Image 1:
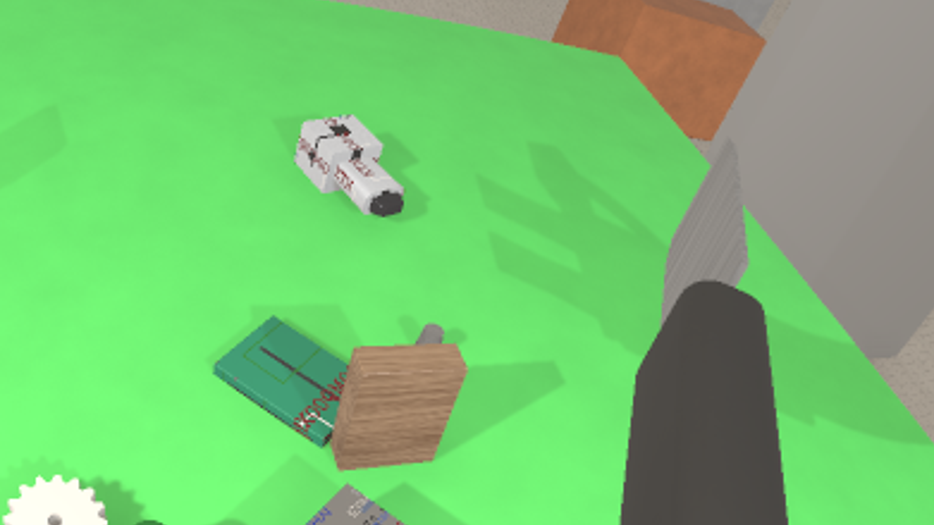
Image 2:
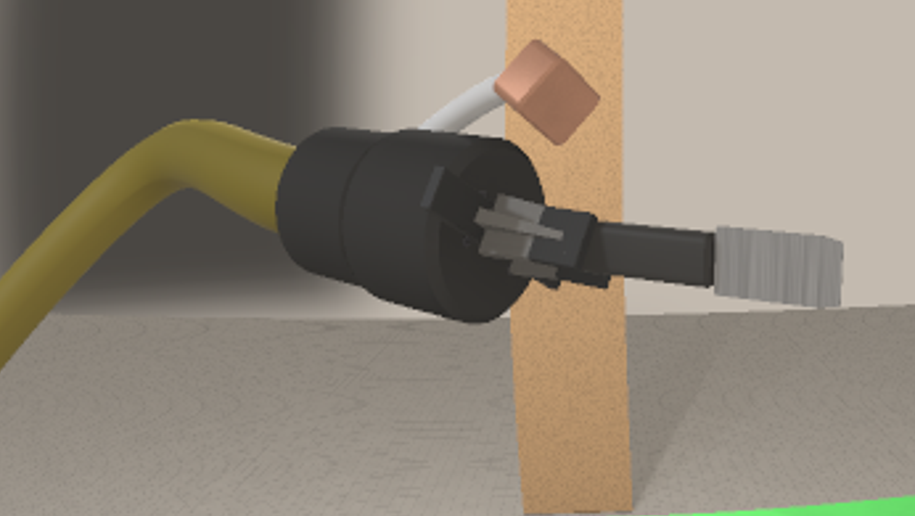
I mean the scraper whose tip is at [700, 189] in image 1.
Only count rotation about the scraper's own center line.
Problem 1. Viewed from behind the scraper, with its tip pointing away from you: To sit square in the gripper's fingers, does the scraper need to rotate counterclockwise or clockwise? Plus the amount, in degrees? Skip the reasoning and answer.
counterclockwise, 27 deg
